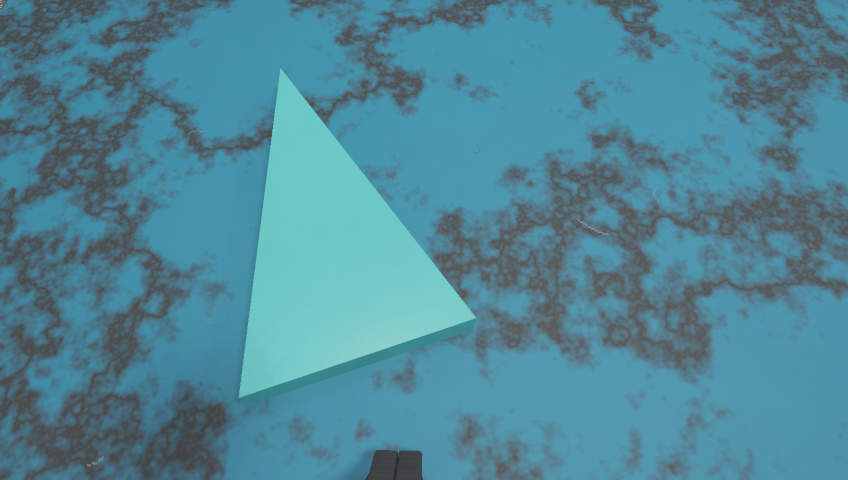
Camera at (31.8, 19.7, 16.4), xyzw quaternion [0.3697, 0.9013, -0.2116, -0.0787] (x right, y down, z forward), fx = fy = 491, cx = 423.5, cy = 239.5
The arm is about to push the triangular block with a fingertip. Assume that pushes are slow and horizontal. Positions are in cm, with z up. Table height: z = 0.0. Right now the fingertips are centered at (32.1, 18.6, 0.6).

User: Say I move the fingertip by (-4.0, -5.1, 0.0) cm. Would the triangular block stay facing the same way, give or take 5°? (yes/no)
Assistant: no

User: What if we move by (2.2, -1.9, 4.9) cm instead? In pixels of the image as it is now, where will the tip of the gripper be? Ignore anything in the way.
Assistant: (238, 464)
